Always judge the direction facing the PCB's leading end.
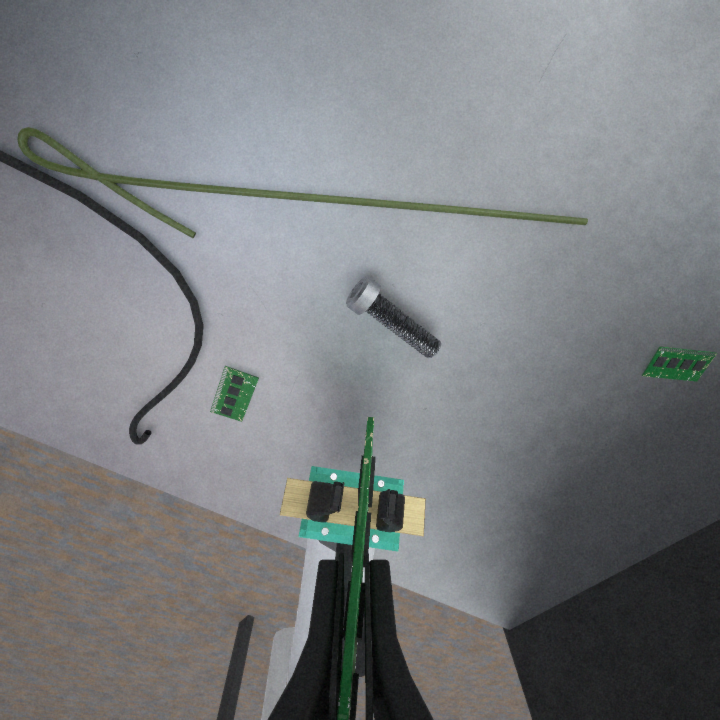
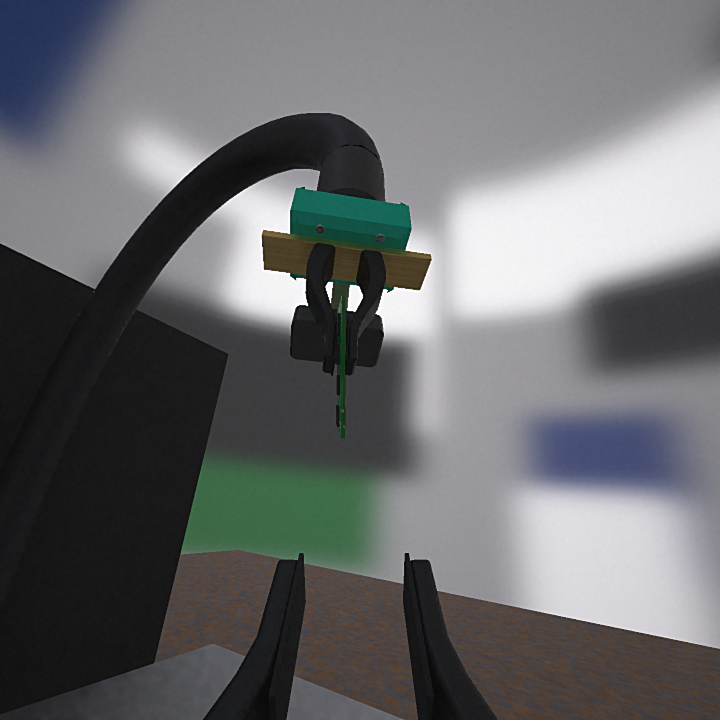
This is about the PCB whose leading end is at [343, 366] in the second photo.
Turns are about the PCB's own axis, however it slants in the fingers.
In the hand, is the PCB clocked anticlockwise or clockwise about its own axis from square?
Anticlockwise
